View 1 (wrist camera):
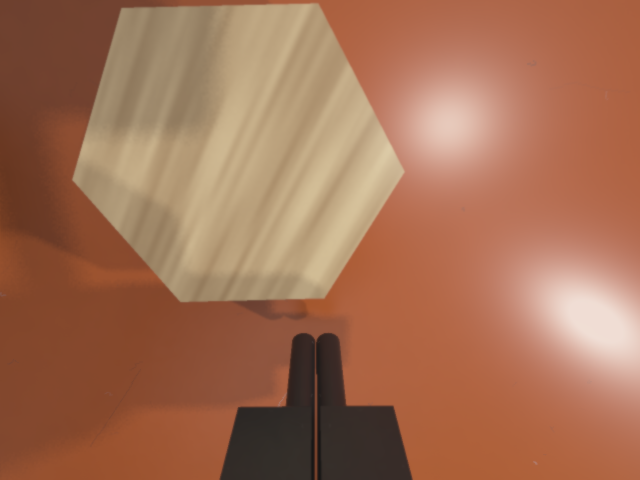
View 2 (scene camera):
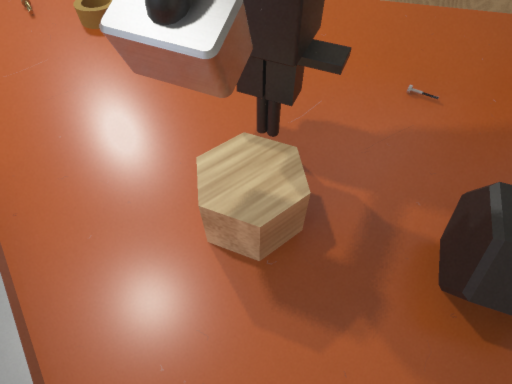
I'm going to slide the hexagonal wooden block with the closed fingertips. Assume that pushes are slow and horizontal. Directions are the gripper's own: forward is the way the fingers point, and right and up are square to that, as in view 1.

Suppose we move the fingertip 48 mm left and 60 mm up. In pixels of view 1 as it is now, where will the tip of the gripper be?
[153, 176]

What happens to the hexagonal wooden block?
It slides, and turns clockwise by about 35° (seen from above).

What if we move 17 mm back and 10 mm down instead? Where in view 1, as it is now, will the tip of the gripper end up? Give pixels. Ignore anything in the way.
[315, 401]

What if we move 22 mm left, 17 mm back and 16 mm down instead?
[251, 413]

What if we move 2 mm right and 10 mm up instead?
[321, 318]

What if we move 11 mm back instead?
[315, 361]

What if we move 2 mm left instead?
[309, 341]
